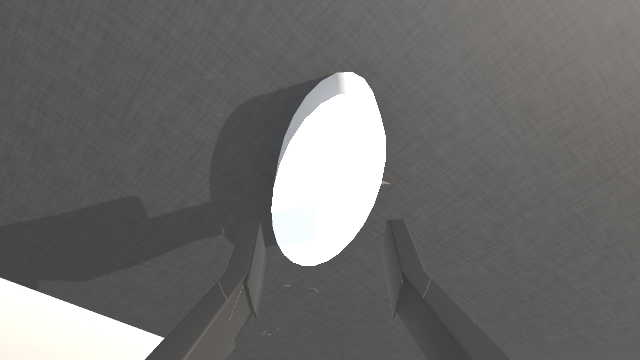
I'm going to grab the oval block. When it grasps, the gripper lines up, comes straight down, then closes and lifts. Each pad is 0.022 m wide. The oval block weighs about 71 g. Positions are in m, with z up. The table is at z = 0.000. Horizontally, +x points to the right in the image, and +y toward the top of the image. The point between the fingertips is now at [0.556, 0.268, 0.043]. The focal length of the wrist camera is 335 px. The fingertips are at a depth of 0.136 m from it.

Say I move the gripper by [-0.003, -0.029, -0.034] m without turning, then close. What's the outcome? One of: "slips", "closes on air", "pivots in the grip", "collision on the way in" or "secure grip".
secure grip
